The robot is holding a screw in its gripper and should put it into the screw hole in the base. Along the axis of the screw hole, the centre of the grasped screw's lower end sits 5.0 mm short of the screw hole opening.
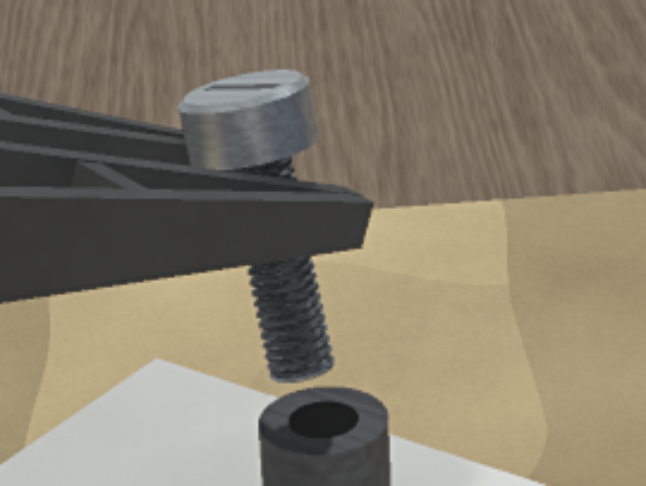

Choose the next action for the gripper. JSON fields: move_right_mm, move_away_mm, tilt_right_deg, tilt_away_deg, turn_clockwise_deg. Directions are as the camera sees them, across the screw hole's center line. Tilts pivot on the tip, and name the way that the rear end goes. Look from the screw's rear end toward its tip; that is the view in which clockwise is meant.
{"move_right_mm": 1.6, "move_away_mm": 0.0, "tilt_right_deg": 8, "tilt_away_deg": -12, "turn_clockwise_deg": 0}
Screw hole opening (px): [323, 419]
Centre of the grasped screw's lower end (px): [302, 371]
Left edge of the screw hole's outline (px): [287, 422]
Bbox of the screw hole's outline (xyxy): [287, 401, 358, 438]
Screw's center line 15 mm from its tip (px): [267, 207]
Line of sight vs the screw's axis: 72°
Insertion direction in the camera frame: [0.03, 0.93, 0.35]
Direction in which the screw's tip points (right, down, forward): [0.19, 0.97, 0.17]
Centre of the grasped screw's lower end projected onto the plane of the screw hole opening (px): [305, 421]
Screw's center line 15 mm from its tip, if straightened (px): [293, 216]
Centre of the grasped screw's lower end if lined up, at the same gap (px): [320, 370]
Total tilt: 14°
